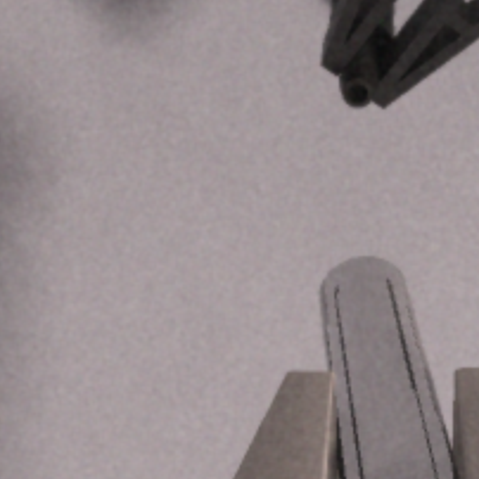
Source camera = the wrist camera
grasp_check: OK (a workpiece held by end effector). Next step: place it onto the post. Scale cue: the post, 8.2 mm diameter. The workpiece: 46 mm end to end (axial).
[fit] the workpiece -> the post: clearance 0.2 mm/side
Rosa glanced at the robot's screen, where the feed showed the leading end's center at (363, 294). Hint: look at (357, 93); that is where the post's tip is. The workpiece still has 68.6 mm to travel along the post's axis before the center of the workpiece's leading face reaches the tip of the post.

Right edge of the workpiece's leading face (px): (408, 293)
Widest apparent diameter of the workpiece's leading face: 90 px
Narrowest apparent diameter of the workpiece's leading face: 77 px
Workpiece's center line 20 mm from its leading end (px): (378, 373)
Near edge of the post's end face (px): (358, 78)
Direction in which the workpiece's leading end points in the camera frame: [-0.17, -0.46, 0.87]
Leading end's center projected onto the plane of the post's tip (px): (369, 106)
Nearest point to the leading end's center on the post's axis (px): (347, 278)

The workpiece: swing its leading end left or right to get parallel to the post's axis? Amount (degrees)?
6.4° right

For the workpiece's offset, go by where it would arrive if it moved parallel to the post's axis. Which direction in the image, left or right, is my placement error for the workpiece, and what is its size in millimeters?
Right, 2.5 mm

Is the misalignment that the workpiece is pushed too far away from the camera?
Yes

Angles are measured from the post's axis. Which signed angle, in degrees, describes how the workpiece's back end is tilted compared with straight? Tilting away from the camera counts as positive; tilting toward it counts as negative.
-3.2°

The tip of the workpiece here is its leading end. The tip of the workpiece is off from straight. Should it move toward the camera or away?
toward
